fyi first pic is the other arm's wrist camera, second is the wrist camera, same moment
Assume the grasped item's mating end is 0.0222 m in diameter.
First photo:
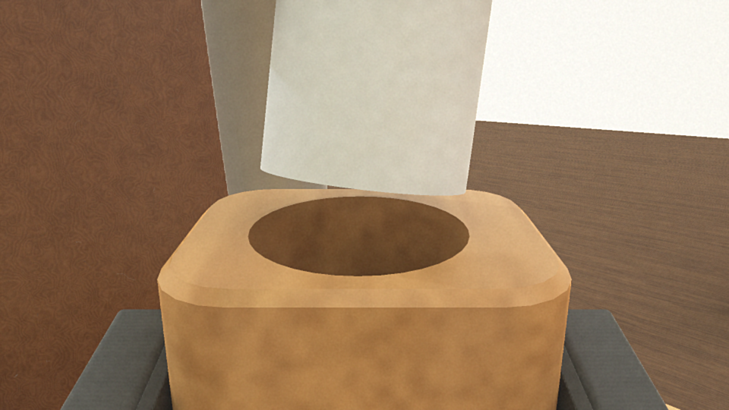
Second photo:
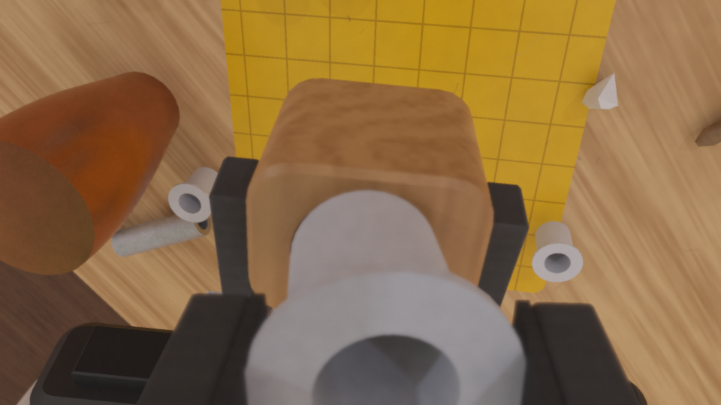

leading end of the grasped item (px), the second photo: (364, 258)
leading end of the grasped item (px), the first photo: (363, 178)
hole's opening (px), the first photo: (358, 229)
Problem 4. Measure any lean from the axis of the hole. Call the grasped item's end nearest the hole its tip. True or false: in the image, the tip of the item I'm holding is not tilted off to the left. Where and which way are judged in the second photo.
False
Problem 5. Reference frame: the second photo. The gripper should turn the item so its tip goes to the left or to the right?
So the tip goes to the right.
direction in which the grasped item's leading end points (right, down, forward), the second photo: [-0.07, -0.40, 0.92]
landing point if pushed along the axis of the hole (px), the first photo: (363, 218)
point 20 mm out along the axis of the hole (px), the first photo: (358, 33)
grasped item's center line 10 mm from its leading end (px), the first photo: (374, 86)
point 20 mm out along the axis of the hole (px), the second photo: (352, 351)
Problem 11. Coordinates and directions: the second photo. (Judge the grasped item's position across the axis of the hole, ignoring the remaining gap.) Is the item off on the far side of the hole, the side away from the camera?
No
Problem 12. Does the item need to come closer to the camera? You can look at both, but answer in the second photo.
No.
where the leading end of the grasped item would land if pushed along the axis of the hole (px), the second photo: (365, 240)
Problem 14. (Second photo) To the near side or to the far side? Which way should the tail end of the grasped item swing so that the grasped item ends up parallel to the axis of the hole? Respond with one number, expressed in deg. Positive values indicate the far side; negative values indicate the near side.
10.7
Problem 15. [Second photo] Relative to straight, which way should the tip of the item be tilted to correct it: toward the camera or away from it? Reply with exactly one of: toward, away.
toward
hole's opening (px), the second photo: (361, 257)
